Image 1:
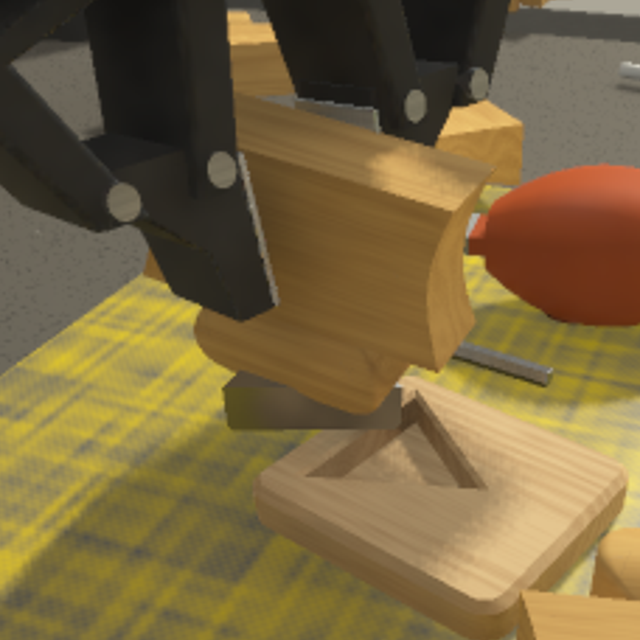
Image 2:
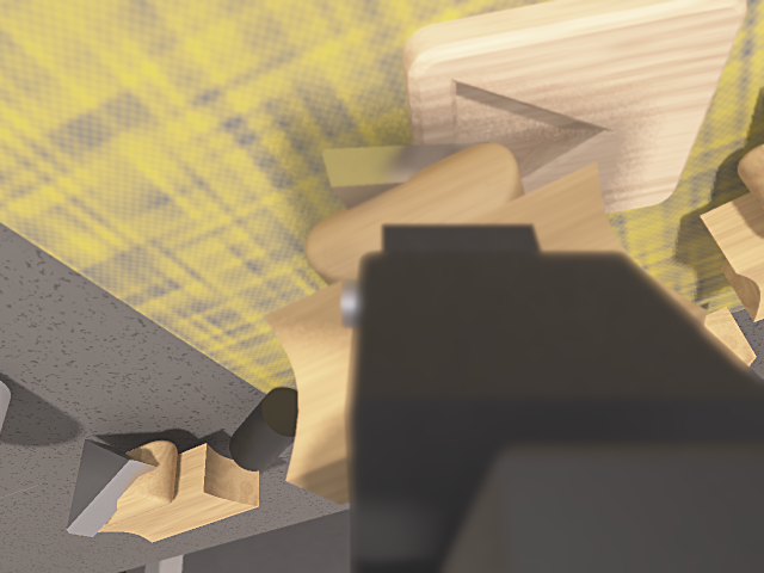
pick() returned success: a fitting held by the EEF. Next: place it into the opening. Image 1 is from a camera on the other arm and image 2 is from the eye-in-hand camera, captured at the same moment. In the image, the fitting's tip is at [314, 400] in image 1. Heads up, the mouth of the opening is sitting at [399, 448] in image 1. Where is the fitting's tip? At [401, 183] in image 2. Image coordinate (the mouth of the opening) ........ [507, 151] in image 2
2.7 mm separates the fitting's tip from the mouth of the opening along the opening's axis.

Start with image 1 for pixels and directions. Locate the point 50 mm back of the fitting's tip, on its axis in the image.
[304, 144]

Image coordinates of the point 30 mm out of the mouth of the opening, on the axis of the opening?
[390, 303]

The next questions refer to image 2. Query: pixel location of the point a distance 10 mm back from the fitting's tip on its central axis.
[416, 219]

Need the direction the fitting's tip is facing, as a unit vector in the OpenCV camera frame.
[-0.24, -0.77, 0.59]

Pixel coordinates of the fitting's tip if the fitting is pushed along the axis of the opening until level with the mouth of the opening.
[399, 174]

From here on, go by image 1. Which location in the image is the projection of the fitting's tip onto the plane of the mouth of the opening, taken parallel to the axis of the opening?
[315, 411]

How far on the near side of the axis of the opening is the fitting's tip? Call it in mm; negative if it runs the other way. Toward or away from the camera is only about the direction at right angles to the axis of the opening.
-14.6

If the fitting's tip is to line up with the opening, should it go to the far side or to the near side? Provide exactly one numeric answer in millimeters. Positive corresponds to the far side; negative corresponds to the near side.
-14.6

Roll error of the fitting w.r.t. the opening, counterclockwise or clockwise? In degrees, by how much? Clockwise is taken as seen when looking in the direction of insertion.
Counterclockwise, 14.6 deg

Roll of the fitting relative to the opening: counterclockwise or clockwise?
Counterclockwise

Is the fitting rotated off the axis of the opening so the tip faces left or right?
Left

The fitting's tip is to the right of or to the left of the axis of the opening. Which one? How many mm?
Left, 15.7 mm

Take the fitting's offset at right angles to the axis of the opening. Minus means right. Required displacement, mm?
-15.7 mm

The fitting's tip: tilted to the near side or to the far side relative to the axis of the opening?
Far side

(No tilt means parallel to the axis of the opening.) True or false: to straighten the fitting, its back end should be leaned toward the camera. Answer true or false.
false
